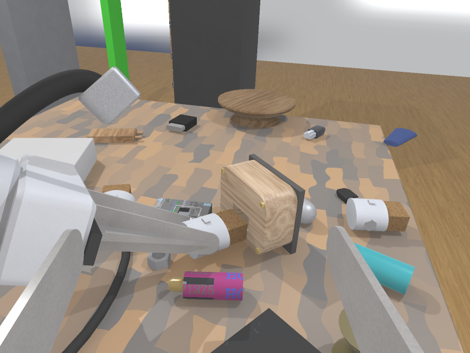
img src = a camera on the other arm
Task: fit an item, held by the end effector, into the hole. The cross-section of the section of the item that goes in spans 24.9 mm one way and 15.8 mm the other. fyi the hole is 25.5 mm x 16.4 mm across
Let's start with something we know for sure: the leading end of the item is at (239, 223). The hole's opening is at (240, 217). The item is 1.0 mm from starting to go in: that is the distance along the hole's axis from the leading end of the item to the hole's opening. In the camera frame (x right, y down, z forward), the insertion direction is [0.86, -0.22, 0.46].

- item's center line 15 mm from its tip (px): (223, 228)
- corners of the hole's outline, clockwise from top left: (233, 202), (248, 217), (247, 234), (232, 218)
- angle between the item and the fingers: 25°
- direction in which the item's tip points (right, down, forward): [0.85, -0.21, 0.49]
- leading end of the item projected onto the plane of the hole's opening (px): (240, 223)
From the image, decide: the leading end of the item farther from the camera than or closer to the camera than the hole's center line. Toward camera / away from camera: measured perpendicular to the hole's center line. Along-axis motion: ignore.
farther
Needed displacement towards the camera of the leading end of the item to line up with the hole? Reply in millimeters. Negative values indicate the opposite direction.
3.5
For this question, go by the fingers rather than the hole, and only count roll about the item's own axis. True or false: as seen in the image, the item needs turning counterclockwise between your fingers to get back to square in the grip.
True
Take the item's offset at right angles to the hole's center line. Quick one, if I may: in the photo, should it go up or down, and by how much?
Up, 4.2 mm
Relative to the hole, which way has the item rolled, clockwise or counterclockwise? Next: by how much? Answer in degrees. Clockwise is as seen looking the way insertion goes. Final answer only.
0°
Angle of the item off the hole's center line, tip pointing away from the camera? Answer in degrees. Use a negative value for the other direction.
2
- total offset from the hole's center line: 5.5 mm
